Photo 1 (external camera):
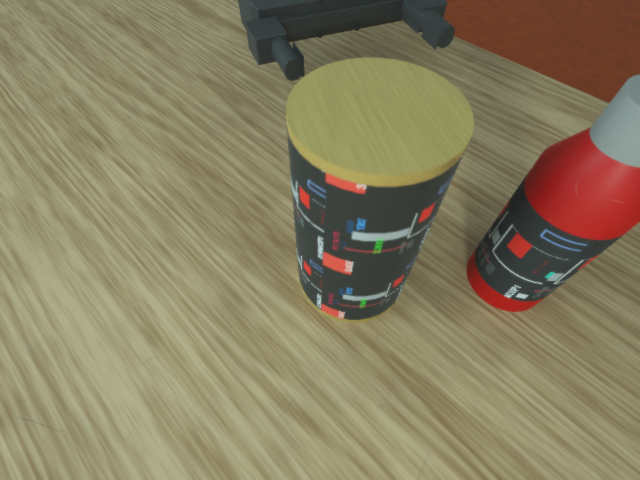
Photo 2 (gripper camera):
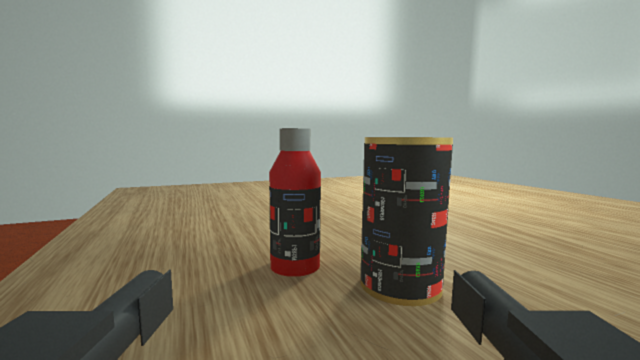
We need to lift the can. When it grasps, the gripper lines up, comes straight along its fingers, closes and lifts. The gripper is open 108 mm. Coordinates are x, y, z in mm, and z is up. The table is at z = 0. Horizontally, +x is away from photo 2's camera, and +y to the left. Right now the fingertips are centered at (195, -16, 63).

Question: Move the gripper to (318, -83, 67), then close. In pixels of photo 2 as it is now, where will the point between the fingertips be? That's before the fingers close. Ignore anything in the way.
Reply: (403, 208)

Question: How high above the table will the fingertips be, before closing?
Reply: 67 mm

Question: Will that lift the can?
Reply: Yes.

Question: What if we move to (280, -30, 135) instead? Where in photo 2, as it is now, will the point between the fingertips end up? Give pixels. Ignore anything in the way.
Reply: (340, 115)

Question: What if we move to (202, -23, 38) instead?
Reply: (331, 337)

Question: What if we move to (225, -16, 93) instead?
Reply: (316, 198)

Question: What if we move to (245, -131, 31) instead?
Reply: (521, 301)

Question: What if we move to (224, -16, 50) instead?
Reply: (314, 284)

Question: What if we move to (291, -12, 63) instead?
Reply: (310, 222)

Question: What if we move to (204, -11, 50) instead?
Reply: (302, 308)
